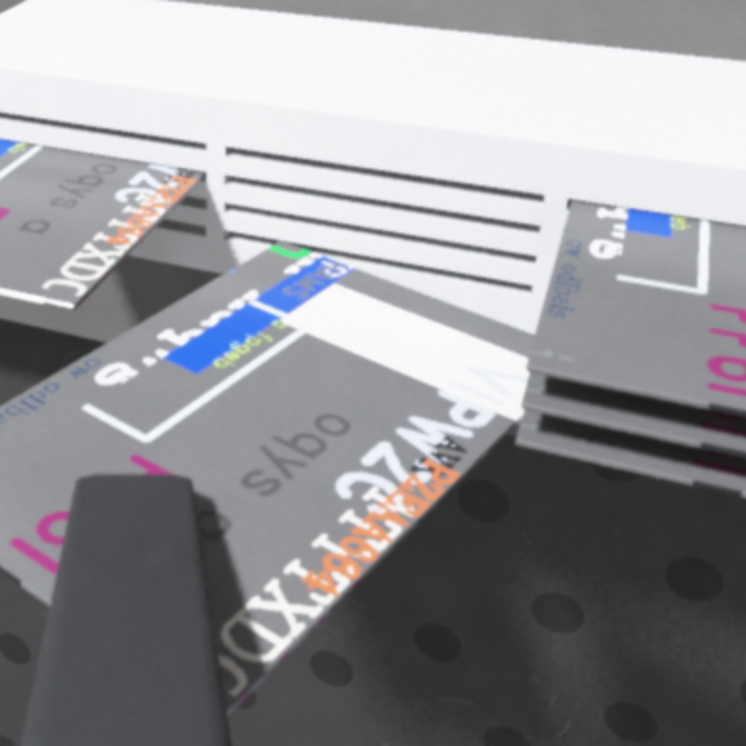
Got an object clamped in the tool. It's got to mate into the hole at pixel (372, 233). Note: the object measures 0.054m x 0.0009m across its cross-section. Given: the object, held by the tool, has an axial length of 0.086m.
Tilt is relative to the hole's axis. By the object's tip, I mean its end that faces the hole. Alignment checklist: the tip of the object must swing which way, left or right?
left

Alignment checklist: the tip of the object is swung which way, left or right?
right

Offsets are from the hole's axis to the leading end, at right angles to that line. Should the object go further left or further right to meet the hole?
left
